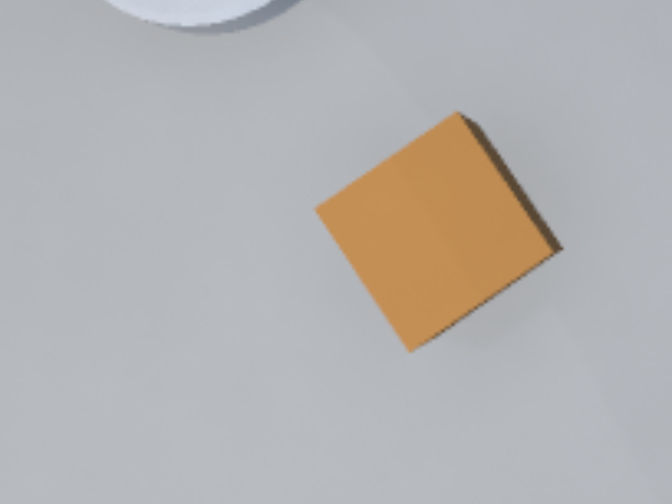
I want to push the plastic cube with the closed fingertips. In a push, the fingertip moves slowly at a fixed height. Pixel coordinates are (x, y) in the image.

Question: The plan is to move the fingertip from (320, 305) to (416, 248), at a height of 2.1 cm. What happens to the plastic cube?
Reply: It slides along with almost no turn.
